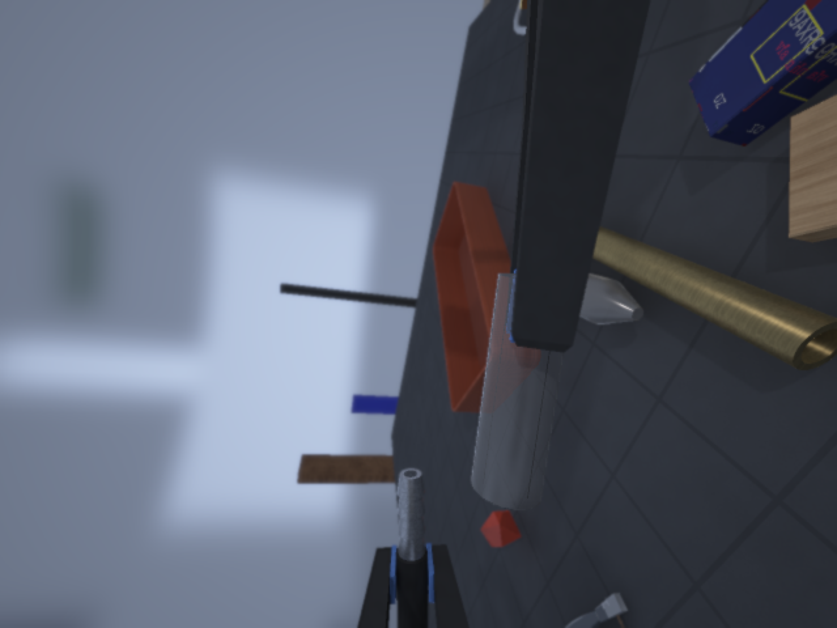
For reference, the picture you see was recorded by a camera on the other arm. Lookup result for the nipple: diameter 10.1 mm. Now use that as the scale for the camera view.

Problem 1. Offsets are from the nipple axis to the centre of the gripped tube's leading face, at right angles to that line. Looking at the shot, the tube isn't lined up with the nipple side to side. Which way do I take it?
Left

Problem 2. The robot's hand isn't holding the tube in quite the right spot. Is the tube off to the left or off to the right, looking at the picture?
It's off to the right.

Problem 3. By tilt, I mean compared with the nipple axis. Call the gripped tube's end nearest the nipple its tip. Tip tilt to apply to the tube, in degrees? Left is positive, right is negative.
-7°

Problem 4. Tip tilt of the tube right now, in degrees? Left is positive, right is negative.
+7°

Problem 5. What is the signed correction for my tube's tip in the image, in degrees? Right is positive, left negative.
7°

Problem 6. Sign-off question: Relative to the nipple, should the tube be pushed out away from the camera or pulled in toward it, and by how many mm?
Out away from the camera, 40.6 mm

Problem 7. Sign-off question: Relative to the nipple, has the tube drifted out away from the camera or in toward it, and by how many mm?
In toward the camera, 40.6 mm

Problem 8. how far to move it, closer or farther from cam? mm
farther, 40.6 mm
